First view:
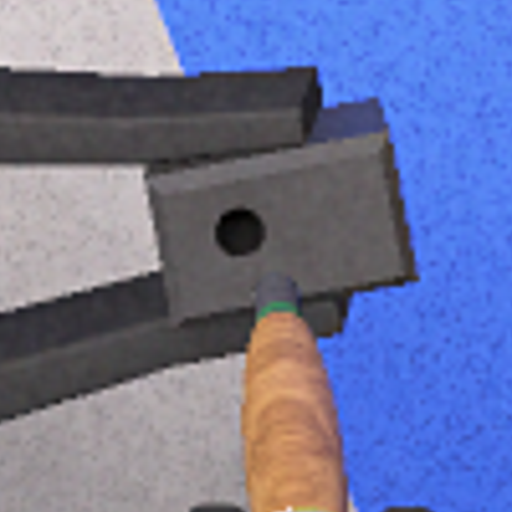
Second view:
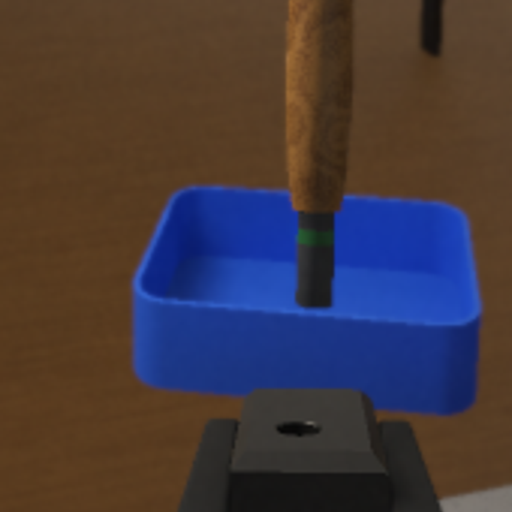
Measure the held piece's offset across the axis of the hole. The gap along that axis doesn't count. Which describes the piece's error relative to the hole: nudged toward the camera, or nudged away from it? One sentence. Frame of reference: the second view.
It's nudged away from the camera.

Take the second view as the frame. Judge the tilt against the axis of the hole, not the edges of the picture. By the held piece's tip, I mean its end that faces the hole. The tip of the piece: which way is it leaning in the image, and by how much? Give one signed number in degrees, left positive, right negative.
3°

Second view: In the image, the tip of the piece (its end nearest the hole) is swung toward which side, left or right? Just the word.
left

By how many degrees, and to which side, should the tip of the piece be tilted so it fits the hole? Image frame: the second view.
3° to the right

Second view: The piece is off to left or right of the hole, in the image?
Right

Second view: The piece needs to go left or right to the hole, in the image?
Left

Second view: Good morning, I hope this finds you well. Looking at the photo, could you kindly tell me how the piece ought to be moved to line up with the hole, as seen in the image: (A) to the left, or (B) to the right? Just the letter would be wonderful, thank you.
A
